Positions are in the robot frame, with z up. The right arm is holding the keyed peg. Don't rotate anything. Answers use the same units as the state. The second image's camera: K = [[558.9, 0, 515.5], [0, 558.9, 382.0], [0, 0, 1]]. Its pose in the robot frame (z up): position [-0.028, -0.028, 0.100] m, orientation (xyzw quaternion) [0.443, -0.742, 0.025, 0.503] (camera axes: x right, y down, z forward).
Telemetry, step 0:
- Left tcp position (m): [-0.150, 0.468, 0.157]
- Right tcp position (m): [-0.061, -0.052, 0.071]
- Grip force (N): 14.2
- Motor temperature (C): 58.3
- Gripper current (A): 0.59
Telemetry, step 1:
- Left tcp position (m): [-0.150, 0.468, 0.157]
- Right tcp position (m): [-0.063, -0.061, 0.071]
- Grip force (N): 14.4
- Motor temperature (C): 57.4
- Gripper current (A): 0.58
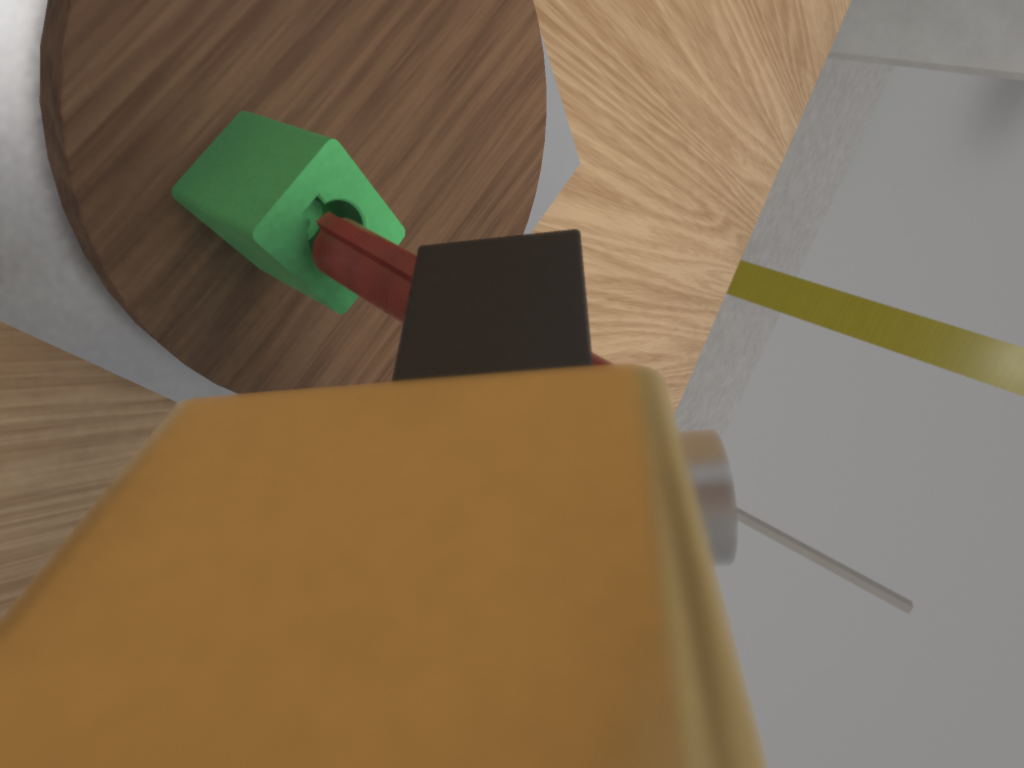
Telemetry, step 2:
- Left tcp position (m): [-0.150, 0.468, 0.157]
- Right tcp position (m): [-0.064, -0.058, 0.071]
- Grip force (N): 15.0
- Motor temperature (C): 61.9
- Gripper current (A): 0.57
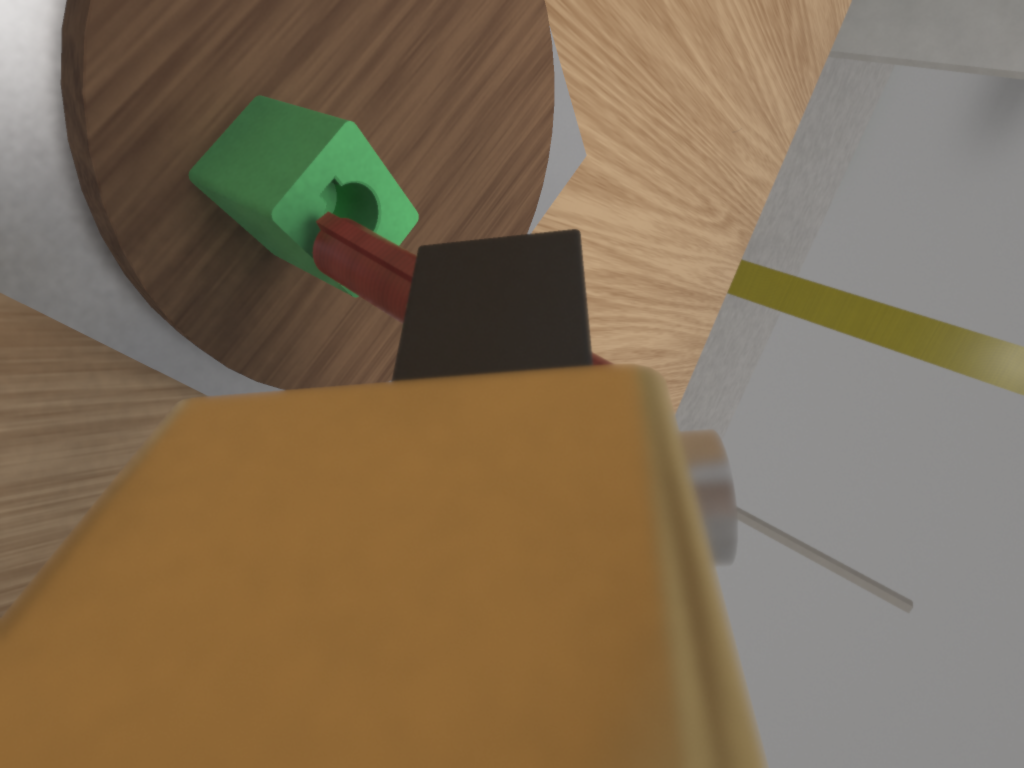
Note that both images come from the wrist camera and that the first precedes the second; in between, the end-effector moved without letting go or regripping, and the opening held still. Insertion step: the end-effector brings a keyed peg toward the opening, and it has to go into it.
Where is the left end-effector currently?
[-0.150, 0.468, 0.157]
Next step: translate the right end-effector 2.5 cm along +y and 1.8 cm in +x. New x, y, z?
[-0.046, -0.033, 0.071]
